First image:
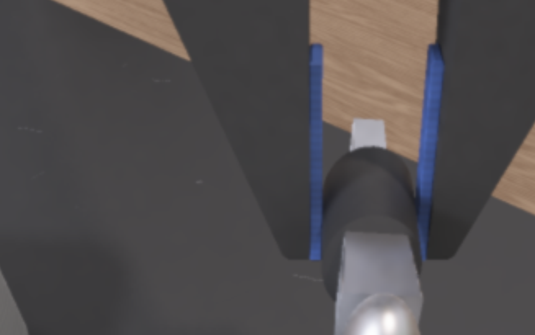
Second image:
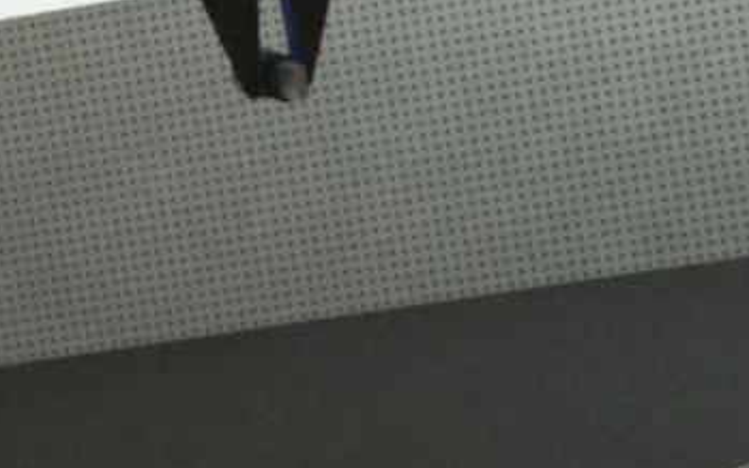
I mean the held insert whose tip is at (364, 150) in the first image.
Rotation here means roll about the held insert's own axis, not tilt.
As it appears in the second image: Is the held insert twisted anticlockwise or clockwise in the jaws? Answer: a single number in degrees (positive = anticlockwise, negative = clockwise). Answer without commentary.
4
